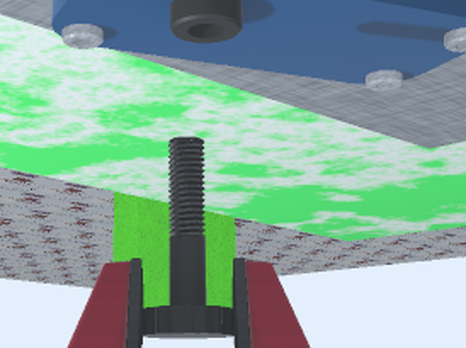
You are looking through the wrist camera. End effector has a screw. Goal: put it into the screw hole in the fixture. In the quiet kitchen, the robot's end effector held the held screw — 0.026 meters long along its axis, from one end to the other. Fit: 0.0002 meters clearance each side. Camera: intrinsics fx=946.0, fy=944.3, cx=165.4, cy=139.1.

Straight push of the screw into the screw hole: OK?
Not yet. Shift the screw 2.9 mm to the right. Then slide it straight in.
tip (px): (186, 140)
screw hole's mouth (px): (206, 31)
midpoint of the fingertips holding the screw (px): (187, 277)
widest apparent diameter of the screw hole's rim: 39 px
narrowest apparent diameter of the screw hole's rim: 14 px
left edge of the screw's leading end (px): (168, 140)
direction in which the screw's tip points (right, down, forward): [0.00, -0.96, 0.26]
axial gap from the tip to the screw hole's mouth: 15.9 mm
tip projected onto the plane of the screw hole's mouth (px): (185, 31)
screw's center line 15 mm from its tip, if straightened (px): (187, 250)
